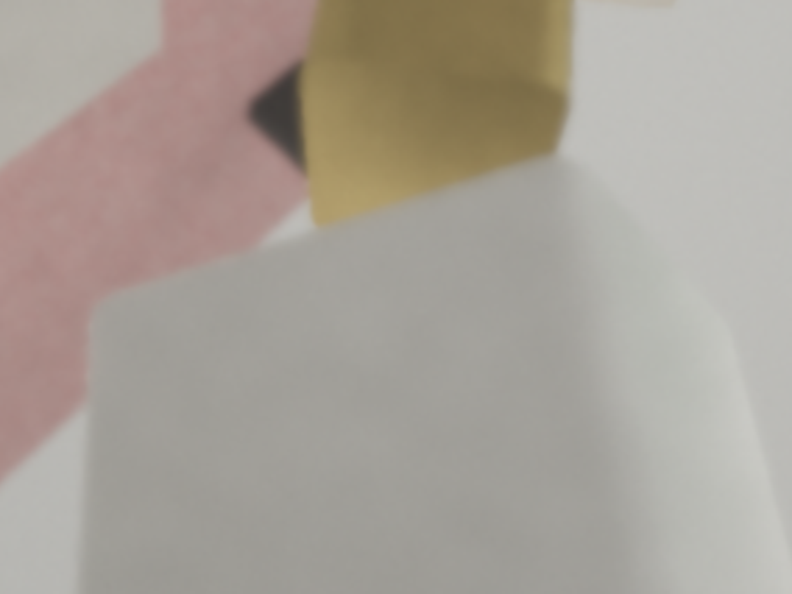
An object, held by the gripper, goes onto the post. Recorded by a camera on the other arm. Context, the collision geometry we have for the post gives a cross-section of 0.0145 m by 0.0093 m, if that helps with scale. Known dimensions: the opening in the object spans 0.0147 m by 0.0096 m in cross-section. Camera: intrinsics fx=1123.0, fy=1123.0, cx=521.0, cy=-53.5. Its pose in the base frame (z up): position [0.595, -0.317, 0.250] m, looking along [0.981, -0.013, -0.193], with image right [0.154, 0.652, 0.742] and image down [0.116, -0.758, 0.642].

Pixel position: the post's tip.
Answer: (428, 169)
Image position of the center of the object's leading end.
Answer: (458, 313)
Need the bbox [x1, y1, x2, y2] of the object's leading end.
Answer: [75, 143, 731, 416]
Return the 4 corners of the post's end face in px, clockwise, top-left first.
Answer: (298, 55), (578, 85), (525, 255), (311, 233)
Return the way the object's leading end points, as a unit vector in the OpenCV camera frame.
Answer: [-0.16, -0.80, 0.57]
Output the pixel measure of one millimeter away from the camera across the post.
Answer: 11.9
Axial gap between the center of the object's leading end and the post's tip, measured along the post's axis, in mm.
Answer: 5.2 mm
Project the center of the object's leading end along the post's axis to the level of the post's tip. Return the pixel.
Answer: (470, 180)
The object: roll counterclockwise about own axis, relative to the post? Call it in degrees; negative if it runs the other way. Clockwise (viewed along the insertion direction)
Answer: 28
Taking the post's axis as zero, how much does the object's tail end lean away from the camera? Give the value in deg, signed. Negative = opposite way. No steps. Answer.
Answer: 1
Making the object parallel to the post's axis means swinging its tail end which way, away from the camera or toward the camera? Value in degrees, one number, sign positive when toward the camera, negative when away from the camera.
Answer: 1
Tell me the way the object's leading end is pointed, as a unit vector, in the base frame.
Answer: [0.44, 0.50, -0.75]
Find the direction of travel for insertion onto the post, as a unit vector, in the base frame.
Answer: [0.52, 0.62, -0.58]
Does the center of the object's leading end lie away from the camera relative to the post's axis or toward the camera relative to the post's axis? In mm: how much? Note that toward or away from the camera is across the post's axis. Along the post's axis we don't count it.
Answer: away, 0.6 mm
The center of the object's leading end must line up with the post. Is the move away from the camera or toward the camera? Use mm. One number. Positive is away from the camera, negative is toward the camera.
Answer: -0.6
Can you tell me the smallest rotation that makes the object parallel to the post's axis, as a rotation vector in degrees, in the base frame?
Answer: [10, -8, 1]
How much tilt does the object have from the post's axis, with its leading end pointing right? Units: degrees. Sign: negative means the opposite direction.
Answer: -13
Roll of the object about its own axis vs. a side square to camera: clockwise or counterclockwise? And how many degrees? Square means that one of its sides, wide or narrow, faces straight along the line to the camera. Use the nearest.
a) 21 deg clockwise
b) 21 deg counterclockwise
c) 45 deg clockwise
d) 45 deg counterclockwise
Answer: b
